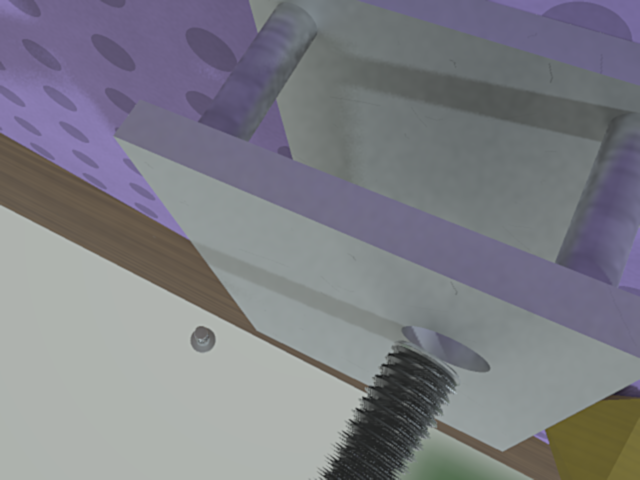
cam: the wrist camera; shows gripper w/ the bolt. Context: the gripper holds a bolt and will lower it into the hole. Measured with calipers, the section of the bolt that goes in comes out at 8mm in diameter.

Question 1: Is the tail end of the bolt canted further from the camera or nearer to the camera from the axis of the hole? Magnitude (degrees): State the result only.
0 degrees
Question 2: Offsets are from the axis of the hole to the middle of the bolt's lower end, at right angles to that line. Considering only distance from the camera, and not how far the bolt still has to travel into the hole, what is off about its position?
It is too far from the camera
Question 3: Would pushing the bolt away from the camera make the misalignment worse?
Yes
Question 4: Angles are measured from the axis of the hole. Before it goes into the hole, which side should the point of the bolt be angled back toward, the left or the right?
It should be angled back toward the left.
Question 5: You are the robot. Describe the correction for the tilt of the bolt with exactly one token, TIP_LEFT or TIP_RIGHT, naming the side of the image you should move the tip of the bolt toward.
TIP_LEFT
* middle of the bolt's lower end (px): (427, 361)
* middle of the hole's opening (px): (444, 349)
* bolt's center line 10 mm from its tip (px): (376, 447)
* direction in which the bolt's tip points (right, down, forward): [0.55, -0.78, 0.30]
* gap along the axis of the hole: 1.5 mm
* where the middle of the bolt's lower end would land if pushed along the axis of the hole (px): (433, 348)
